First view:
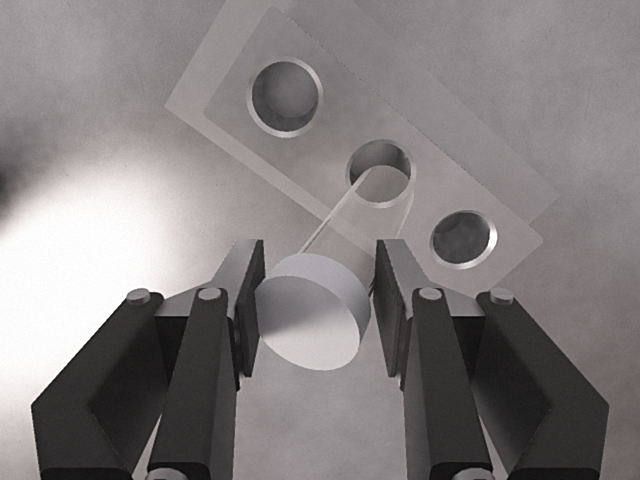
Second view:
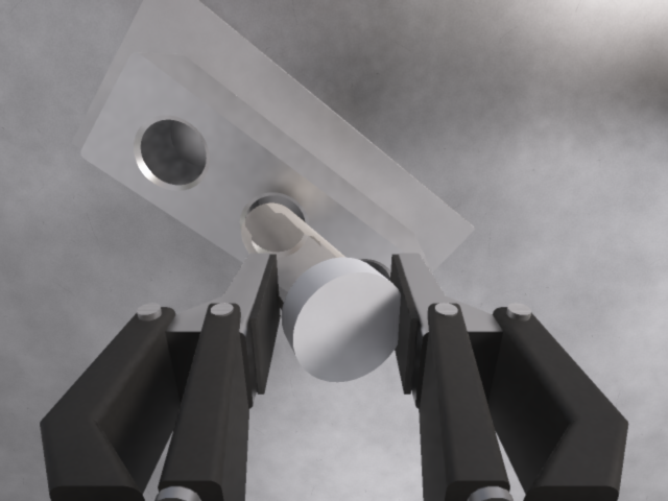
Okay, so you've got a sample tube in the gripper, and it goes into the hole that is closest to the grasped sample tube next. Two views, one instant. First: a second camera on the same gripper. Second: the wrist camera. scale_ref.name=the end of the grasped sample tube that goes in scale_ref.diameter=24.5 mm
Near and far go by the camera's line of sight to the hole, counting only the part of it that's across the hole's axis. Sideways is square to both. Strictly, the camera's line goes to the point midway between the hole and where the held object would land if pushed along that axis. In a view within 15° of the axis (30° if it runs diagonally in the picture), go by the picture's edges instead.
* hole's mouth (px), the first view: (380, 175)
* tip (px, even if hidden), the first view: (384, 192)
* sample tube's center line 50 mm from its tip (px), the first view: (347, 252)
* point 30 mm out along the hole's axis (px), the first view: (391, 198)
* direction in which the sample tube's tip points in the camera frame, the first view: [0.36, -0.47, 0.80]
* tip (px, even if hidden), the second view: (270, 231)
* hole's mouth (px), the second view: (274, 226)
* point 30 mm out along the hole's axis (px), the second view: (264, 253)
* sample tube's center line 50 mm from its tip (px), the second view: (306, 274)
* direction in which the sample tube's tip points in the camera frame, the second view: [-0.36, -0.32, 0.87]
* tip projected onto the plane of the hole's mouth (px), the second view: (274, 219)
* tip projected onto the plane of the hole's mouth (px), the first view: (380, 182)
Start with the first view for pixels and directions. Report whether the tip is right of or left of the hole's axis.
left
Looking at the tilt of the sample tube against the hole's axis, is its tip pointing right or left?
right
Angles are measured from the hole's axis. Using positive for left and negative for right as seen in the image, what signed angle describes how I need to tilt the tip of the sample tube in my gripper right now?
21°
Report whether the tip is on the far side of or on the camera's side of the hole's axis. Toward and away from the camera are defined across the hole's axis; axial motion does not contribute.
far side
